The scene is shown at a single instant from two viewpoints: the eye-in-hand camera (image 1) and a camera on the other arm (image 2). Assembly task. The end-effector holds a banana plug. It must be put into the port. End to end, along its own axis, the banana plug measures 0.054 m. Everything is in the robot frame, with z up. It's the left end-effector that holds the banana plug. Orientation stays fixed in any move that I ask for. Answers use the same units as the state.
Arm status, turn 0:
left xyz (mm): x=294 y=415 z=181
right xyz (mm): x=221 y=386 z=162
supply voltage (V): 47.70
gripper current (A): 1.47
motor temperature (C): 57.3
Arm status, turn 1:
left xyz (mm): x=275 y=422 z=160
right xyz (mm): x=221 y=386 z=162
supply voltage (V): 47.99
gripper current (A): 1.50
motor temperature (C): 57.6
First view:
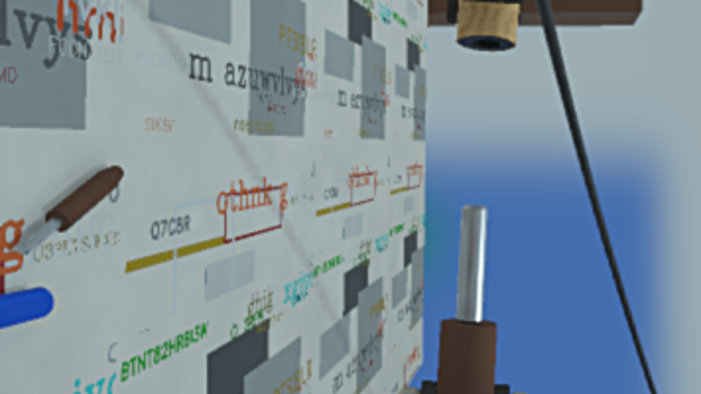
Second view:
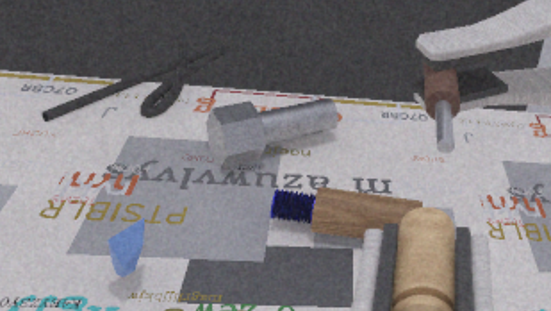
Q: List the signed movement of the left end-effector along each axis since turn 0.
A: x=-19 y=7 z=-21

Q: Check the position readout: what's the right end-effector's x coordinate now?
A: 221 mm
